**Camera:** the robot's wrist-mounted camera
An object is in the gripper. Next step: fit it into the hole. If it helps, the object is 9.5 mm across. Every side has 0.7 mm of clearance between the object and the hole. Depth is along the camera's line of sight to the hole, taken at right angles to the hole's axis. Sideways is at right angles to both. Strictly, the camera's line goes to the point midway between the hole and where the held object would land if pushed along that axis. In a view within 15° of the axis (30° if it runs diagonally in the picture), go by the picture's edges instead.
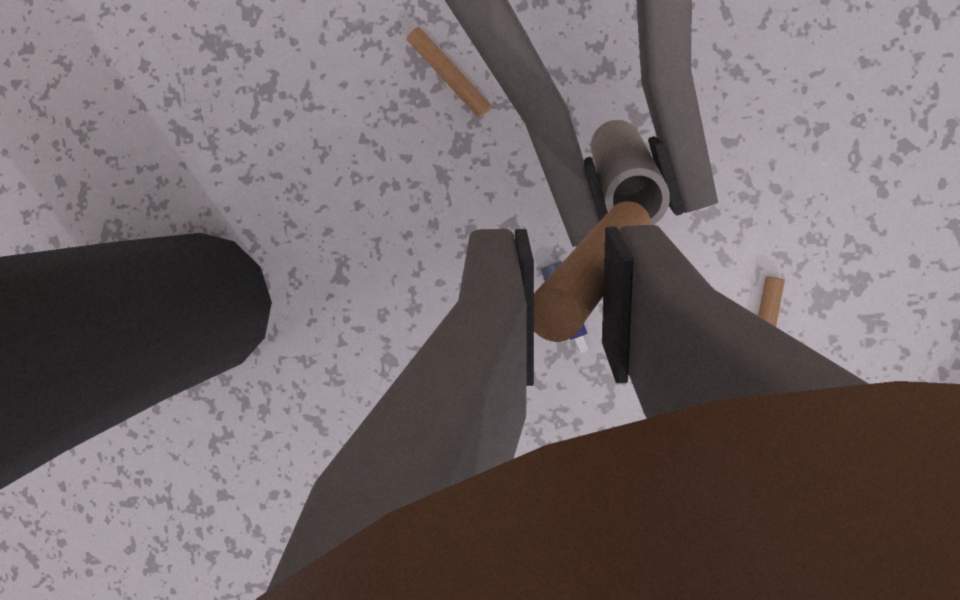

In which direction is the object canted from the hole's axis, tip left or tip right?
Right
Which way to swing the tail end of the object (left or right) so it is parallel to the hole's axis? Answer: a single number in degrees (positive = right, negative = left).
17
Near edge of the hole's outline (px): (629,177)
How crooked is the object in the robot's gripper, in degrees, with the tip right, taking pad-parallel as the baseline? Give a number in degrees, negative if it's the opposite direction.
22
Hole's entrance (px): (637,199)
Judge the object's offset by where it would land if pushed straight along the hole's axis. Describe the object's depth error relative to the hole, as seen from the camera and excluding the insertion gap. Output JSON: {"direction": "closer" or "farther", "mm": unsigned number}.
{"direction": "farther", "mm": 2}
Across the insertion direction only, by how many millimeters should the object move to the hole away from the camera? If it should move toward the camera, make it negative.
-2 mm
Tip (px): (628,222)
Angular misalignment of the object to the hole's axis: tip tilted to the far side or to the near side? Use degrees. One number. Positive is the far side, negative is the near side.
7
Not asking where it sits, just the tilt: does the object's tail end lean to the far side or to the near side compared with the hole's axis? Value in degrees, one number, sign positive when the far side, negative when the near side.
-7
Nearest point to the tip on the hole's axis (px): (641,210)
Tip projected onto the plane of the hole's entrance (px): (624,211)
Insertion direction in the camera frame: [0.05, -0.37, 0.93]
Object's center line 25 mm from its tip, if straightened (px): (641,261)
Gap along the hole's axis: 9 mm
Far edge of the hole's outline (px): (645,221)
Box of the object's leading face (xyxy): [607, 201, 650, 244]
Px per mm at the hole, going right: 4.6
